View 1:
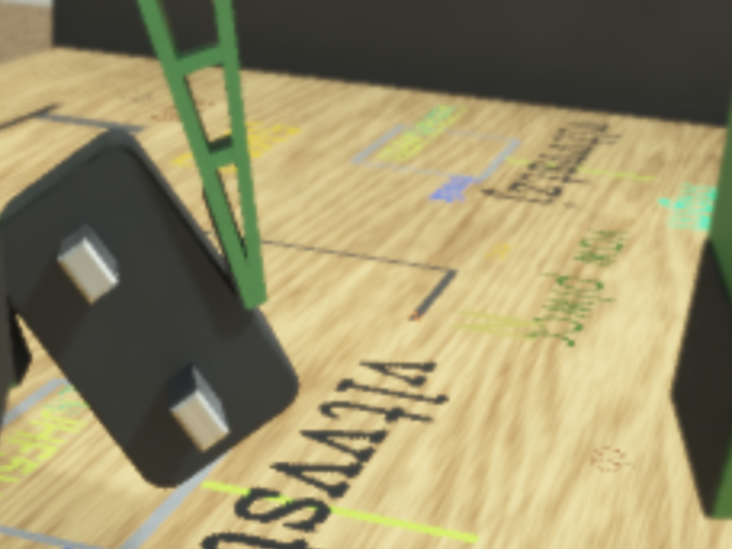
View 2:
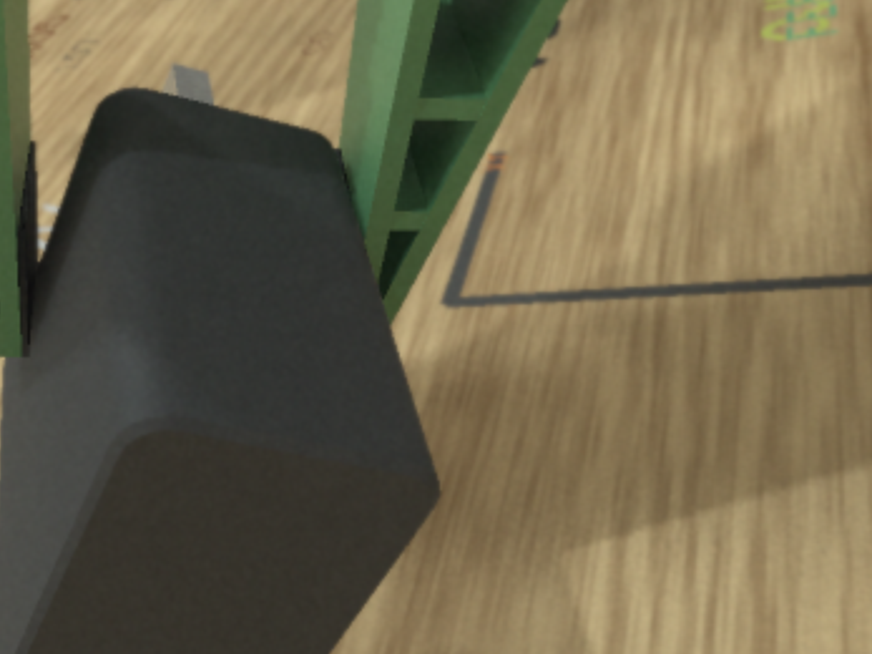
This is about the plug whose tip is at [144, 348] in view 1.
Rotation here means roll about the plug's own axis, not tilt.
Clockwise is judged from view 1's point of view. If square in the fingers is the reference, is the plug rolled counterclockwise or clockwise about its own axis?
Counterclockwise
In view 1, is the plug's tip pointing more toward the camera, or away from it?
Toward
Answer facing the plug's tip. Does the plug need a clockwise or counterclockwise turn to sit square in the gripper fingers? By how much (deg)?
Clockwise, 17°
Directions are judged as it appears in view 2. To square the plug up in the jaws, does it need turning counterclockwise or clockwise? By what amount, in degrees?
Counterclockwise, 17°
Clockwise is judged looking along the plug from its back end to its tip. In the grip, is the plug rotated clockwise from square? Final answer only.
Yes
